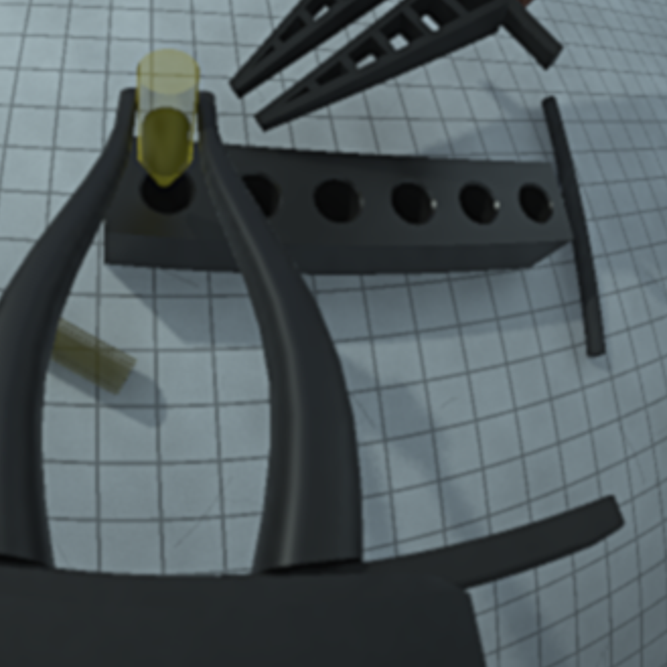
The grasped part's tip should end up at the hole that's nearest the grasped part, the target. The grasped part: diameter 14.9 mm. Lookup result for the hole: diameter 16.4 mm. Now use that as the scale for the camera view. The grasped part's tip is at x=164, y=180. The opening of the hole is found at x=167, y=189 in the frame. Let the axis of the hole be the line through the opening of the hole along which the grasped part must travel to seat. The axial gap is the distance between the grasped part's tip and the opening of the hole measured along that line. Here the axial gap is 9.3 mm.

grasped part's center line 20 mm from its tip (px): x=165, y=139
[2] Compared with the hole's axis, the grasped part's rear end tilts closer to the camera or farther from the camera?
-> farther
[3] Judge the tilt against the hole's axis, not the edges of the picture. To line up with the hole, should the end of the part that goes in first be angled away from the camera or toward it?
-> away
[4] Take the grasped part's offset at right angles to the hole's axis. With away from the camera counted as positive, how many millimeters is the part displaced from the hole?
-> -2.2 mm
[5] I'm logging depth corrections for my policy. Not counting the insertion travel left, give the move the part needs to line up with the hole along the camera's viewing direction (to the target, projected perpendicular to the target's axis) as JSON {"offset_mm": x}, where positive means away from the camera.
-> {"offset_mm": 2.2}
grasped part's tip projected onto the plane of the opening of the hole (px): x=161, y=194
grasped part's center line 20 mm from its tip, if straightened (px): x=170, y=146
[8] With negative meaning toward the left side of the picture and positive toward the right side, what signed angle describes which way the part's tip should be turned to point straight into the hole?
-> -5°
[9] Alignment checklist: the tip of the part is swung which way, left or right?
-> right
